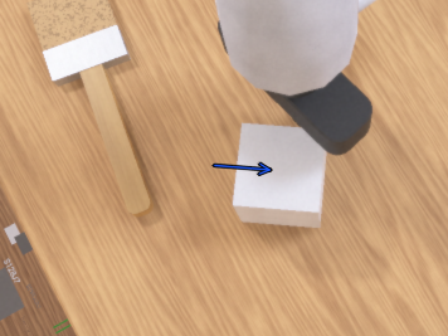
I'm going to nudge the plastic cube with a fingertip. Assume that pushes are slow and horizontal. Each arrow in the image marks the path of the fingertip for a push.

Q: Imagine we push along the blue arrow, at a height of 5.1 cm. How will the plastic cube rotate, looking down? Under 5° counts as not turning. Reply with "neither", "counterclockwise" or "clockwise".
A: neither
